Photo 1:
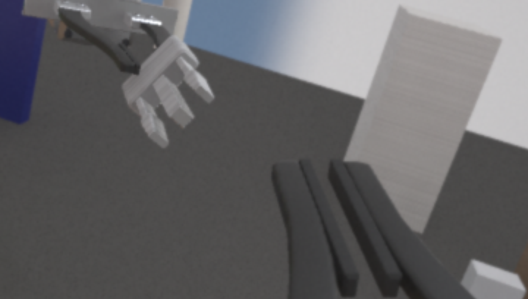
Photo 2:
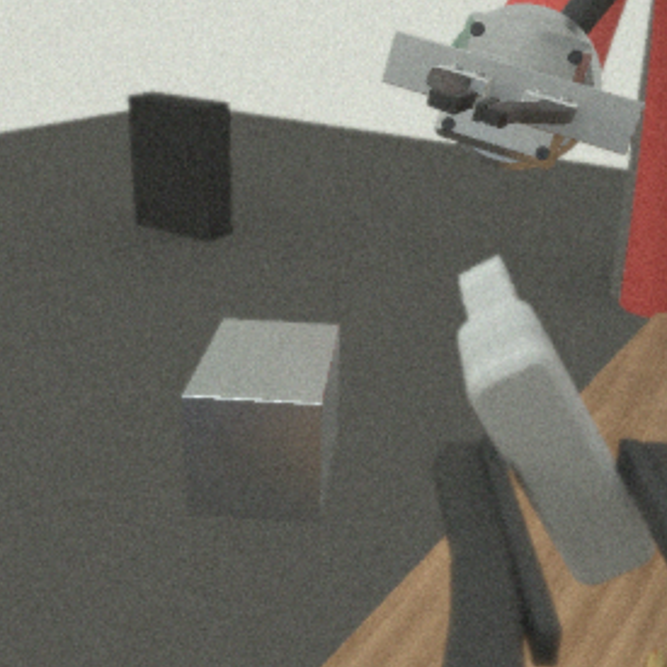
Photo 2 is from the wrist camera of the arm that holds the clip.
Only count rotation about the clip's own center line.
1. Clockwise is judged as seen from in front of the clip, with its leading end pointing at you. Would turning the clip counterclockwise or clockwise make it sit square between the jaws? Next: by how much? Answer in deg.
Counterclockwise, 32°
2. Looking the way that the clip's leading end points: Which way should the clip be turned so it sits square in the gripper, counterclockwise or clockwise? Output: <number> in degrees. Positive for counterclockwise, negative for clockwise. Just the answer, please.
-32
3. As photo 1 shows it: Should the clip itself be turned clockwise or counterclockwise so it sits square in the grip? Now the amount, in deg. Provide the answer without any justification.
Counterclockwise, 32°
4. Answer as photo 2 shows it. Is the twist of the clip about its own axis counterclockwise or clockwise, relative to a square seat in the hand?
Counterclockwise
